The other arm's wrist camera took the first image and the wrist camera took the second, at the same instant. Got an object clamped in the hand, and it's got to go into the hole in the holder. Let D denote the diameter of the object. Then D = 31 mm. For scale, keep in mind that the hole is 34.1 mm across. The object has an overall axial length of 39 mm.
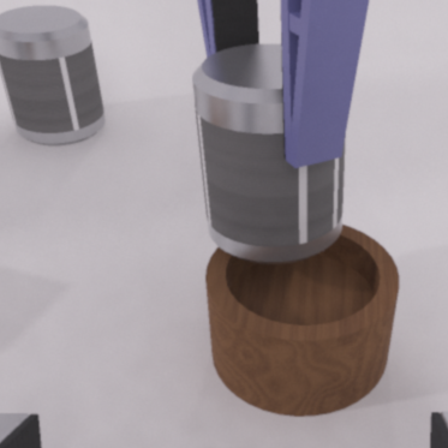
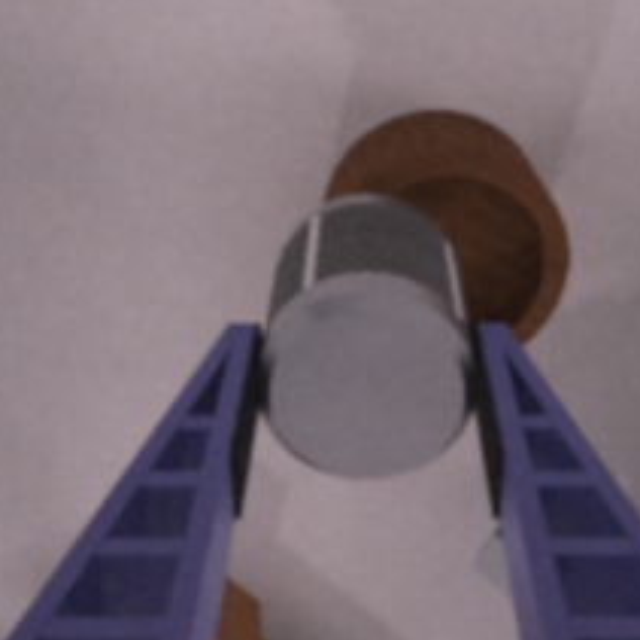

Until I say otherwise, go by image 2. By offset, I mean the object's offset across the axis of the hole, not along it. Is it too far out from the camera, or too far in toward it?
Too far in toward the camera, 3.5 mm.

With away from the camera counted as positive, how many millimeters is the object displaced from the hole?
-3.5 mm

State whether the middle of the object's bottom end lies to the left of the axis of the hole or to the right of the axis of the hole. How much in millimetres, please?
13.9 mm left

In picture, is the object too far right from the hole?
No
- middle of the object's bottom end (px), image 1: [275, 231]
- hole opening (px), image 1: [303, 272]
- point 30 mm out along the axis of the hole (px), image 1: [307, 150]
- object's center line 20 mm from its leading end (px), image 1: [272, 152]
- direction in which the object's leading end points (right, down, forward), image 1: [-0.01, 0.80, 0.60]
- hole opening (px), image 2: [448, 269]
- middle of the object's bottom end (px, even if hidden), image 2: [367, 274]
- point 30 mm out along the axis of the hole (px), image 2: [476, 356]
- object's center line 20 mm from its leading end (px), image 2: [367, 331]
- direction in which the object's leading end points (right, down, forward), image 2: [0.00, -0.46, 0.89]
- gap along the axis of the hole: 1.8 mm
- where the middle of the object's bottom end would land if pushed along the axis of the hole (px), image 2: [366, 269]
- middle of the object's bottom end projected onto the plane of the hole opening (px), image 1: [275, 237]

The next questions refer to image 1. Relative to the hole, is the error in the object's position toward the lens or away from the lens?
Away from the lens
